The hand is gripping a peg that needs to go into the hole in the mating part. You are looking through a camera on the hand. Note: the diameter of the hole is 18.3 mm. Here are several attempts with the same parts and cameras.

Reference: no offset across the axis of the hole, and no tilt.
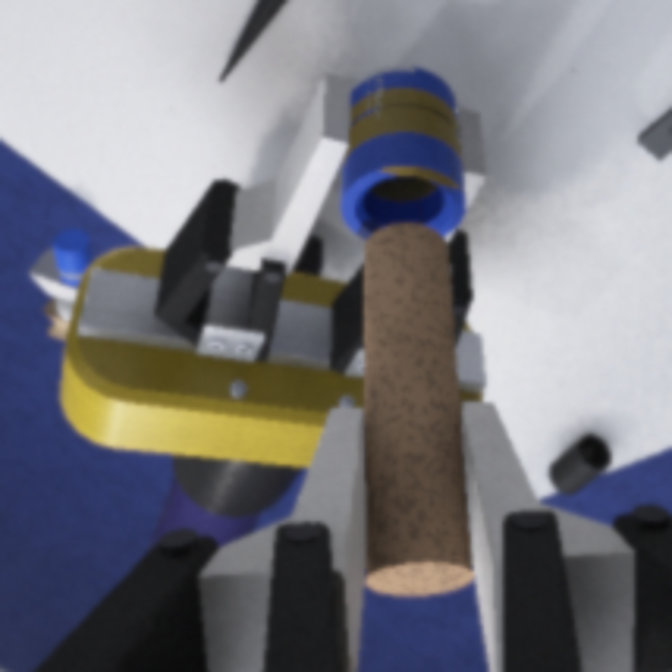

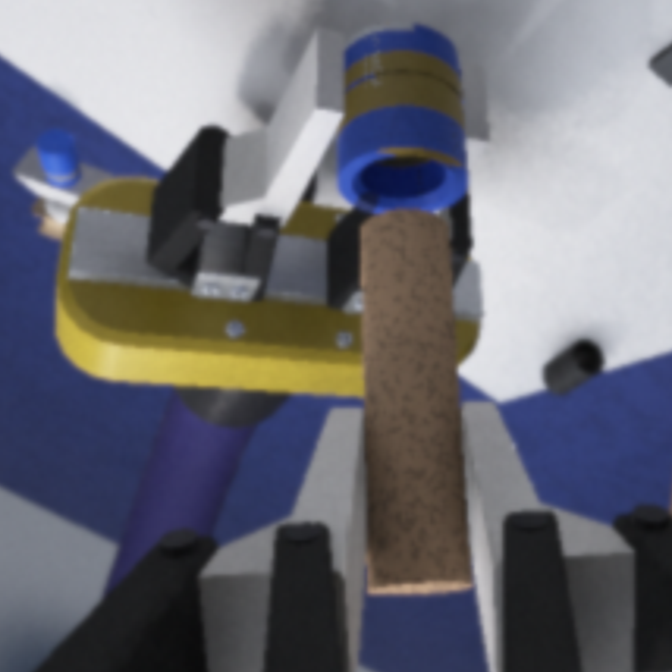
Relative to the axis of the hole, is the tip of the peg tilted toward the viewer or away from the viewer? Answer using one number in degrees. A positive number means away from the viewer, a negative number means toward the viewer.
0

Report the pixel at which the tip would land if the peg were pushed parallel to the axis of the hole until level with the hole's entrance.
[402, 184]

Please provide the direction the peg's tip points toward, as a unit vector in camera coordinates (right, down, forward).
[-0.05, -0.90, 0.44]
